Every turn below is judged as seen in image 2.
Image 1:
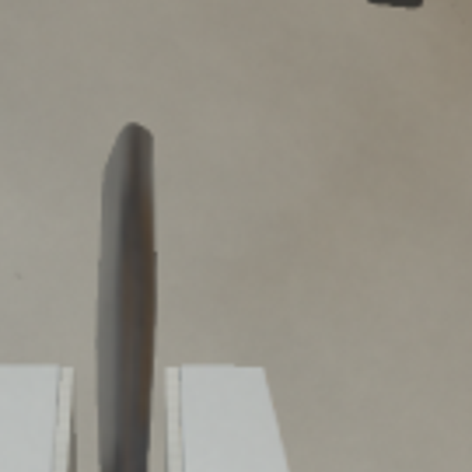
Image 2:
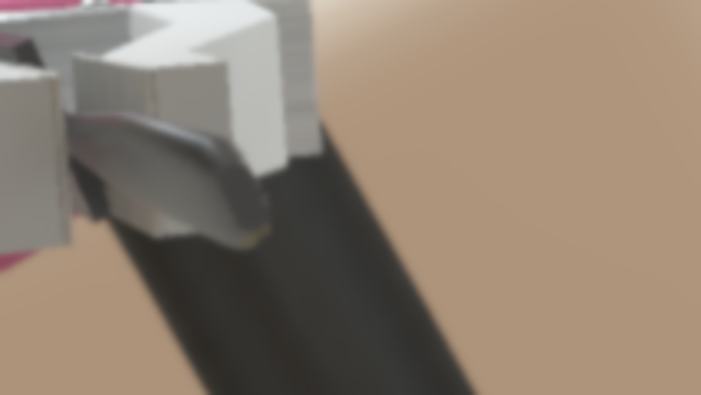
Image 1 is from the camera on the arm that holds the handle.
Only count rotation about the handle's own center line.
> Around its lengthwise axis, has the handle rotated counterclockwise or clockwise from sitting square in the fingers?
counterclockwise
